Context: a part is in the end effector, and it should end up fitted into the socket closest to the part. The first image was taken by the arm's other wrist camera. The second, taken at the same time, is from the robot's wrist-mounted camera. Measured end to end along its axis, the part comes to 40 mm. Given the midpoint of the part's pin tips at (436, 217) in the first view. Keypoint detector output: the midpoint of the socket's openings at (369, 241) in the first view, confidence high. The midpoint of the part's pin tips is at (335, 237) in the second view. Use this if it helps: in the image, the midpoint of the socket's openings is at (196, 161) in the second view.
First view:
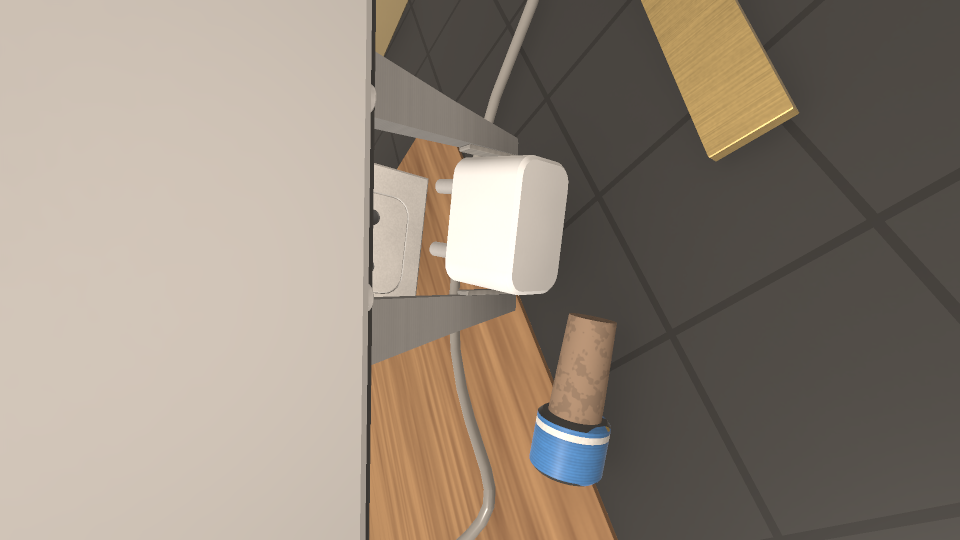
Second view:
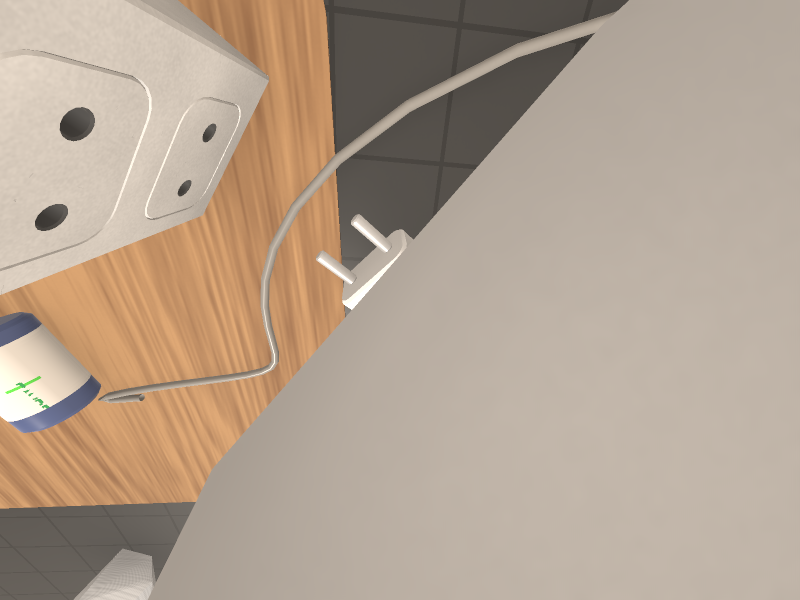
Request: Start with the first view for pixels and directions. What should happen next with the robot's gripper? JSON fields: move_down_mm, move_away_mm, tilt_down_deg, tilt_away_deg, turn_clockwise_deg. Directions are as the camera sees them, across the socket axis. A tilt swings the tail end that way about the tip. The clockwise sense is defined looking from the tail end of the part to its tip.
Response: {"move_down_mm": 5.1, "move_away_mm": -2.3, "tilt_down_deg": -9, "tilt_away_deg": -6, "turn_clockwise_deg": 6}
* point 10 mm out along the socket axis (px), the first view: (381, 240)
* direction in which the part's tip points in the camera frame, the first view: [-0.71, -0.14, 0.69]
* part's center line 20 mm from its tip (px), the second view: (377, 271)
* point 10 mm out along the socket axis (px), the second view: (229, 183)
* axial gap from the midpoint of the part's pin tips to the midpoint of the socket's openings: 0.0451 m
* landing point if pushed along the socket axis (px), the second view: (205, 145)
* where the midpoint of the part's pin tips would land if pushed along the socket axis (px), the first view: (373, 227)
